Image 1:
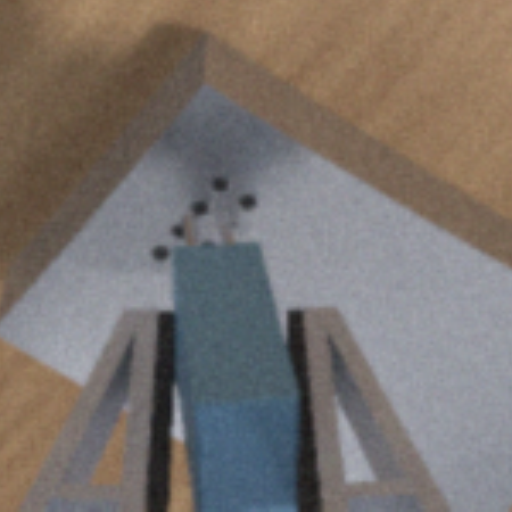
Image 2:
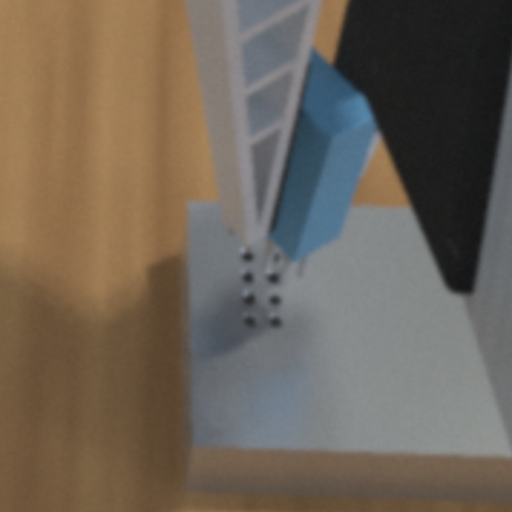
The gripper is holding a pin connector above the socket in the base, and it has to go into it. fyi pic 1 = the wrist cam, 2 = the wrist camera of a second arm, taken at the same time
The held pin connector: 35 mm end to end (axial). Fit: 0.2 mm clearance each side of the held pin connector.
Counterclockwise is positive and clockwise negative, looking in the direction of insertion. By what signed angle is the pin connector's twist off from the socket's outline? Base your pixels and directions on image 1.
+37°
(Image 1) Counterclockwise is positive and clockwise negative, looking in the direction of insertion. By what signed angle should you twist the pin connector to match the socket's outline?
-37°
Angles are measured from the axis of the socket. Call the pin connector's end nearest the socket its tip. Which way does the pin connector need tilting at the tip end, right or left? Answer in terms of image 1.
Right
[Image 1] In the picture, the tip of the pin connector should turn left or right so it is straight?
right
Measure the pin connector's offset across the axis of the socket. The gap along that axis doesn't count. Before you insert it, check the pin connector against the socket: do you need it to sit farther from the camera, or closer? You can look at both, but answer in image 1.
Farther
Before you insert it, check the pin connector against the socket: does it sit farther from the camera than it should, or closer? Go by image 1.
Closer
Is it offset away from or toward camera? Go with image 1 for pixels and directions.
Toward
